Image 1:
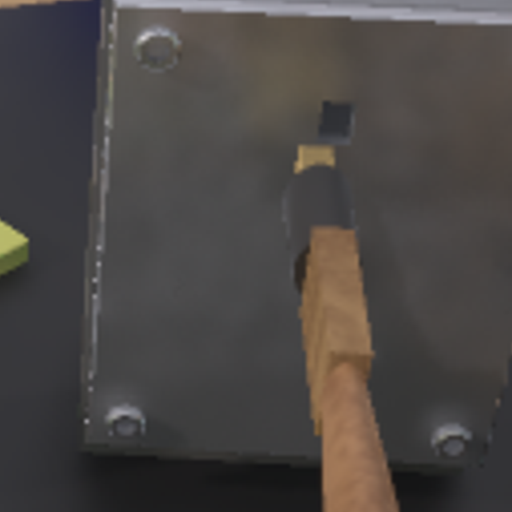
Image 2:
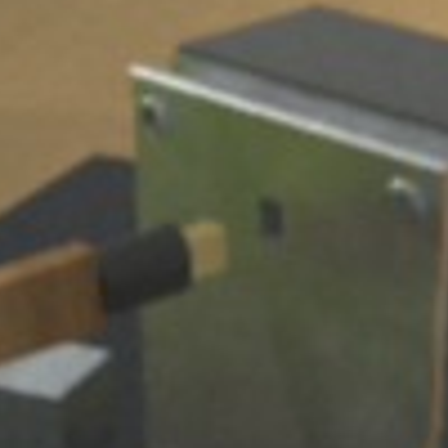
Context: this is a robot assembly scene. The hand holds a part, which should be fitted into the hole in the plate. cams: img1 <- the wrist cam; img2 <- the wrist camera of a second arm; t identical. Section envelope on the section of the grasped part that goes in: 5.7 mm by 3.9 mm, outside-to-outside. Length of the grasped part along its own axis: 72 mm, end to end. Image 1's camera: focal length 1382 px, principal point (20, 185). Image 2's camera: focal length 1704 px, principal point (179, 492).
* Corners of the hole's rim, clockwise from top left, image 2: (260, 196), (282, 204), (282, 246), (260, 238)
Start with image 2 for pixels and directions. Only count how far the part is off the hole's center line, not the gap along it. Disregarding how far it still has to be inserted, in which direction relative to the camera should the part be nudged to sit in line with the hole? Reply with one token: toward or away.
toward
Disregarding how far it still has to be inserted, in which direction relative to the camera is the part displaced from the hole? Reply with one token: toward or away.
away
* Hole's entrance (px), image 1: (336, 123)
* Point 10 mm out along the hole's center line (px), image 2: (218, 241)
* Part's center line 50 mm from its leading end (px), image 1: (350, 452)
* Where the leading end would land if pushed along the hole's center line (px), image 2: (254, 229)
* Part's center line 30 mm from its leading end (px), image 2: (37, 304)
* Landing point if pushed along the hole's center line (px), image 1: (306, 137)
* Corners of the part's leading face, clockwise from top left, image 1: (299, 144), (332, 146), (325, 187), (293, 184)
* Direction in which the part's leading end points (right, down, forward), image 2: [0.77, -0.34, 0.54]
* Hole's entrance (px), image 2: (271, 221)
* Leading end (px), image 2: (217, 243)
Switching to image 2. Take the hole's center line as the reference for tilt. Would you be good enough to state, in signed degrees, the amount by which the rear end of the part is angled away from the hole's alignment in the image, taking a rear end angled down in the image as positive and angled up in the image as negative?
-2°
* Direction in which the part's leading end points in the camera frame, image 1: [0.11, -0.53, 0.84]
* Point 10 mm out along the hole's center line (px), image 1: (347, 166)
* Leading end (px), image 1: (312, 166)
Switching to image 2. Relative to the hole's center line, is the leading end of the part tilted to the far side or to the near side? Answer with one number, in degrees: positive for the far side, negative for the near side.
-2
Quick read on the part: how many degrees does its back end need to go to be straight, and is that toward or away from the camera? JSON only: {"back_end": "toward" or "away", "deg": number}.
{"back_end": "toward", "deg": 2}
